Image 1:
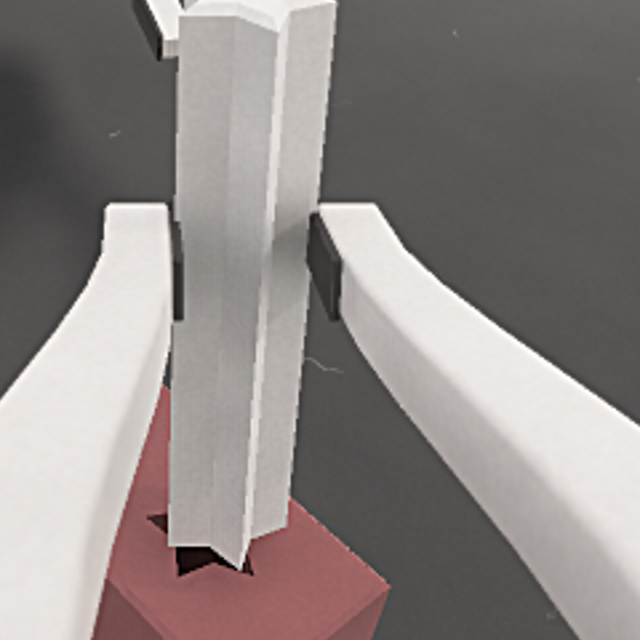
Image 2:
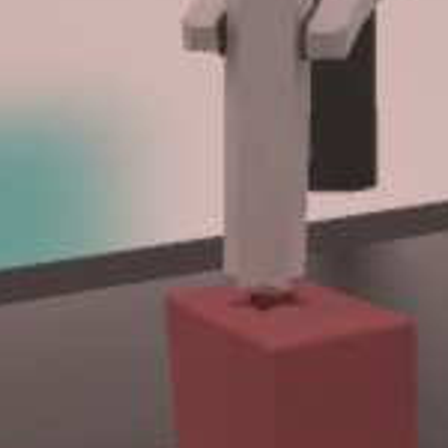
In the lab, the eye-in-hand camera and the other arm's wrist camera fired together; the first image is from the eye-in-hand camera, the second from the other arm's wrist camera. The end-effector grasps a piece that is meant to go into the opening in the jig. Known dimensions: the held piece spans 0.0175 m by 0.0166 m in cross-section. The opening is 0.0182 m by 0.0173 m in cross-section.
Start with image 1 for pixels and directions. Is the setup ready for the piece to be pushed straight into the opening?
No. Tilt the piece's back end 6° to the right and 4° nearer to the camera, pivoting on its leading end. Turn it 28° anticlockwise, as seen from its back end. Move the piece 0.17 cm to the left and 0.14 cm further from the camera. Then guide it straight in.
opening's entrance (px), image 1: (208, 532)
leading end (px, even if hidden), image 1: (221, 526)
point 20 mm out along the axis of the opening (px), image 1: (227, 440)
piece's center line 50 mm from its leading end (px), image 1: (237, 238)
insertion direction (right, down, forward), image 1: [-0.10, 0.79, 0.61]
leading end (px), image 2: (264, 281)
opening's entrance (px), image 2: (269, 300)
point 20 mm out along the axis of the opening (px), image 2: (263, 207)
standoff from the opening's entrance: 0.38 cm
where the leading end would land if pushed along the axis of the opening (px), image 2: (265, 298)
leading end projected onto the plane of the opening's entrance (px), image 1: (218, 542)
